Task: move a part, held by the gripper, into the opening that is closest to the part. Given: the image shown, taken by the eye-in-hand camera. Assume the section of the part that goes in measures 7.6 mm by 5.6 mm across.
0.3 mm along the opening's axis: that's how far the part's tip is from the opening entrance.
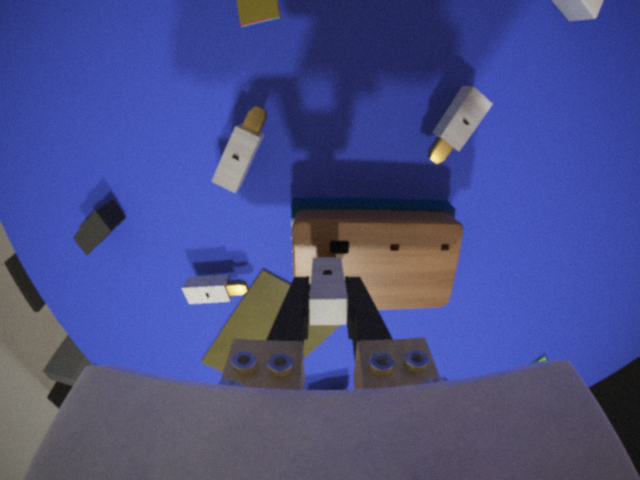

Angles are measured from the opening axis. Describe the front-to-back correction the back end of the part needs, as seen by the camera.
Leaning toward the camera

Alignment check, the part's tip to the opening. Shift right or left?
right

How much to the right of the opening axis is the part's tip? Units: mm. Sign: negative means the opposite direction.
-5.7

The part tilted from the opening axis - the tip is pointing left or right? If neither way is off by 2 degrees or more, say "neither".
neither

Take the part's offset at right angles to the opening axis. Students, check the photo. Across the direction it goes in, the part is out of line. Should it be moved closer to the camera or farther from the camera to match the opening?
Closer

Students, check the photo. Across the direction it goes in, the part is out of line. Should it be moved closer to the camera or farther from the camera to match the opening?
Closer

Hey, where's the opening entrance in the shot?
(339,247)

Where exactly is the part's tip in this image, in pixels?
(326,255)

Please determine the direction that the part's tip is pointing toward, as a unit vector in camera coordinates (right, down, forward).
[0.00, -0.44, 0.90]

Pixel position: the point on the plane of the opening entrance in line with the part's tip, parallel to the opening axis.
(326,255)
